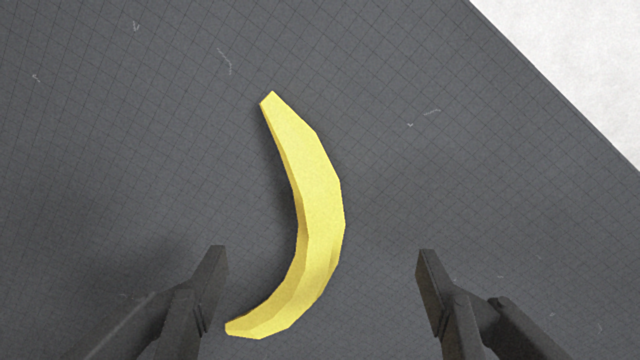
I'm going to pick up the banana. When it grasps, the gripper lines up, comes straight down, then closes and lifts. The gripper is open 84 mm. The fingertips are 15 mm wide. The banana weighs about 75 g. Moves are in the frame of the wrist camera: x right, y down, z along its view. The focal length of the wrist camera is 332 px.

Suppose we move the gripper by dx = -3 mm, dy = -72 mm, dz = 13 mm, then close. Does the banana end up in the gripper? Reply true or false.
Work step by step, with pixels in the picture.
Open fingertips: (227, 102) and (401, 105)
Their height above the table: 16 mm
Way in: clear.
Between the pads: nothing. They close 3 mm short of it.
Answer: false
